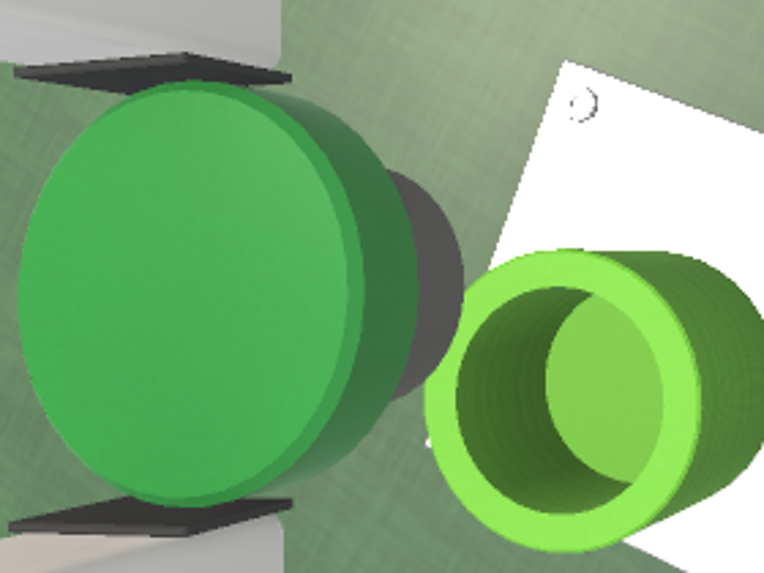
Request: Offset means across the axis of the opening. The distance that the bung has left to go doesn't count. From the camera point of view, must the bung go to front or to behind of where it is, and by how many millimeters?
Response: To front, 8 mm

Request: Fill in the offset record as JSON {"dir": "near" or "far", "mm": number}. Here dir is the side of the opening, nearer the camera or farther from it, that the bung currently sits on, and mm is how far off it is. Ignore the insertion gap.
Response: {"dir": "far", "mm": 8}

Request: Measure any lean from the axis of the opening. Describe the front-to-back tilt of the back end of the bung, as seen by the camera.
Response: Leaning away from the camera

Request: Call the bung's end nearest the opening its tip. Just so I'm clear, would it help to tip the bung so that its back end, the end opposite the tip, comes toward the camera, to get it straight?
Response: Yes

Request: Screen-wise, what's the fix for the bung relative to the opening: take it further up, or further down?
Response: Take it further down on the screen.

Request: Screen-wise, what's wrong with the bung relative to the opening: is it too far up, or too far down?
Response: It's too far up on the screen.

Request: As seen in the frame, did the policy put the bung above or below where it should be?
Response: Above
